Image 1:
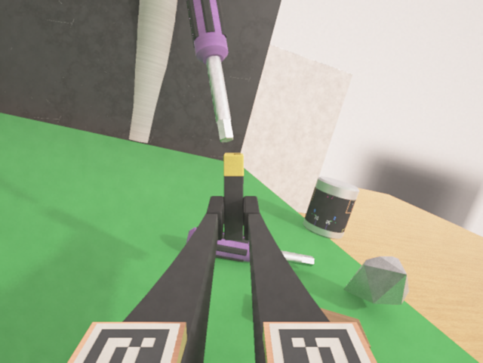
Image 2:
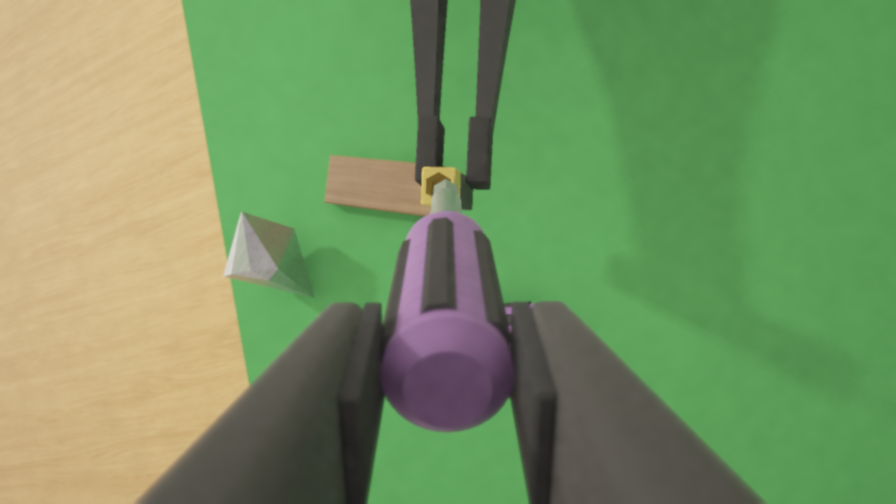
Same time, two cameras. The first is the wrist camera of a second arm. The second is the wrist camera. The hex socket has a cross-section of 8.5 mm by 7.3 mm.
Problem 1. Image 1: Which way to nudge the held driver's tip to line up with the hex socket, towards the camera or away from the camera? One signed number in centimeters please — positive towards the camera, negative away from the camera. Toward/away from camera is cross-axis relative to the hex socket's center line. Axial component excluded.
0.2
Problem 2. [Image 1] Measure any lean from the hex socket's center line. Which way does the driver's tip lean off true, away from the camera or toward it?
Toward
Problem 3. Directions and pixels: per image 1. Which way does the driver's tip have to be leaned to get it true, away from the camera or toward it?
Away
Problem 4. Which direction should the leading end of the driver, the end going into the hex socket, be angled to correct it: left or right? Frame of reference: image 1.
left
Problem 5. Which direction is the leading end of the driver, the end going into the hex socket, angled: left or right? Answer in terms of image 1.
right
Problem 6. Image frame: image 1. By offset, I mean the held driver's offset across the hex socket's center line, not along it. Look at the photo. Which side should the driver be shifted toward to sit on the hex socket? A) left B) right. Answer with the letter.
B
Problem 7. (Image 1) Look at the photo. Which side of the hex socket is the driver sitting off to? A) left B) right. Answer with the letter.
A
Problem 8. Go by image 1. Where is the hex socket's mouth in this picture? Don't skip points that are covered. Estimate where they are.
(233, 154)
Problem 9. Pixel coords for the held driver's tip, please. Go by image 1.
(226, 140)
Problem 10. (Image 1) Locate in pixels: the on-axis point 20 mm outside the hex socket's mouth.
(233, 113)
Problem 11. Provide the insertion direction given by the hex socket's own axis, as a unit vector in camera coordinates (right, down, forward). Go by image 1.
[0.00, 0.98, 0.20]
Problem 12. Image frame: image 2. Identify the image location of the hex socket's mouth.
(438, 186)
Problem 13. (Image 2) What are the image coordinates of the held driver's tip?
(446, 192)
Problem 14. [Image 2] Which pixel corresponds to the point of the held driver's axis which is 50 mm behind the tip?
(446, 257)
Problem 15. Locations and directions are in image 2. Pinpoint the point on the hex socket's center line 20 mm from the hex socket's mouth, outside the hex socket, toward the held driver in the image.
(424, 181)
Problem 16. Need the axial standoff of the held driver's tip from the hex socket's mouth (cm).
0.7 cm
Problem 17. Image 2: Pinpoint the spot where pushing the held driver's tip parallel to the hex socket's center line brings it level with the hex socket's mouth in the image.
(449, 193)
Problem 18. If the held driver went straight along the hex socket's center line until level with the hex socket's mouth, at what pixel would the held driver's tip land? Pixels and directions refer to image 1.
(226, 153)
